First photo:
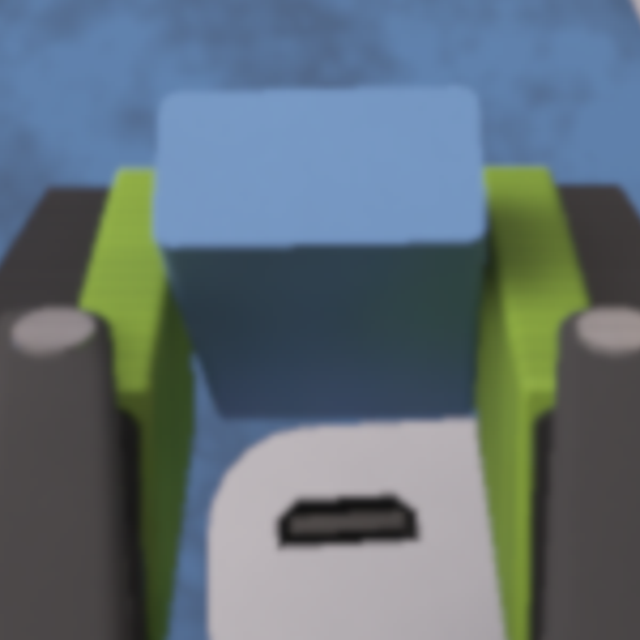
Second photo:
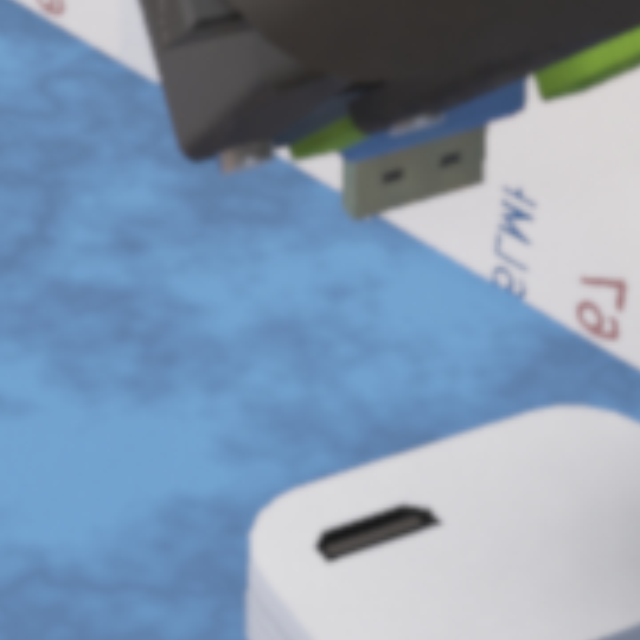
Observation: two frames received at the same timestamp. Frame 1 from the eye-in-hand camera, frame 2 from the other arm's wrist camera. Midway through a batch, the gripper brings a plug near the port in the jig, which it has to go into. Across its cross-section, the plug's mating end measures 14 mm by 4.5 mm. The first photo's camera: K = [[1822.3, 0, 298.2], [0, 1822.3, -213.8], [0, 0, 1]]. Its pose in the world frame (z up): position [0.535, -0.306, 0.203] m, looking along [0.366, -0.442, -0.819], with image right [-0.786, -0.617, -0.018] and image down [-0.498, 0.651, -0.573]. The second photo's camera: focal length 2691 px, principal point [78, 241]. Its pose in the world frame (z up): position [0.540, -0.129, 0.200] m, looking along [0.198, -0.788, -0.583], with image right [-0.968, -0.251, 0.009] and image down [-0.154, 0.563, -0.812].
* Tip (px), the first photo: [349, 391]
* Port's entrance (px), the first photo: [347, 520]
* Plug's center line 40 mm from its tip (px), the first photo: [322, 199]
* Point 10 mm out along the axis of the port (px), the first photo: [347, 494]
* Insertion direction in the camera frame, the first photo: [0.02, 0.57, 0.82]
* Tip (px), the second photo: [408, 192]
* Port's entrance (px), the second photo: [374, 530]
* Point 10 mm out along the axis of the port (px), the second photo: [381, 456]
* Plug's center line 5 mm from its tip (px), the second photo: [410, 149]
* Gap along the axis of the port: 42.9 mm
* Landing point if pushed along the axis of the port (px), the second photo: [374, 530]
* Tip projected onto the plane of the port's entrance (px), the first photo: [347, 520]

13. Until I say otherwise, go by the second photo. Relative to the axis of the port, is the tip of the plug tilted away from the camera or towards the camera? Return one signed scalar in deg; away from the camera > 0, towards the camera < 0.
1
